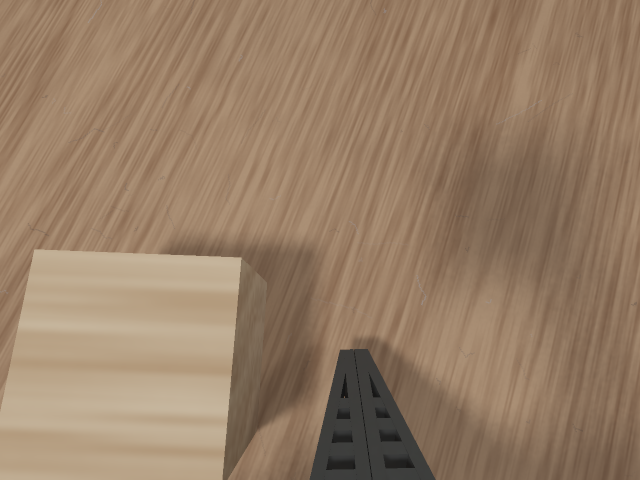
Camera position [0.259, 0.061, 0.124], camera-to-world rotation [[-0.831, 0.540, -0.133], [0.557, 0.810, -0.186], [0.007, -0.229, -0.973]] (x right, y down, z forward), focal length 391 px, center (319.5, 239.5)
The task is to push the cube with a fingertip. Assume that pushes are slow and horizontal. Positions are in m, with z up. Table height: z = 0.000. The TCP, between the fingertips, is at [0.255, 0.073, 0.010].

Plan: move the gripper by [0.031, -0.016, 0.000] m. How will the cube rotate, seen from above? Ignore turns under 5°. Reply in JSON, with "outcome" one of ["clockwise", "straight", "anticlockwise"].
{"outcome": "clockwise"}

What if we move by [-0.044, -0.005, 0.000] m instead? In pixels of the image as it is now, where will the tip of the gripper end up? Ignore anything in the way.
[465, 258]
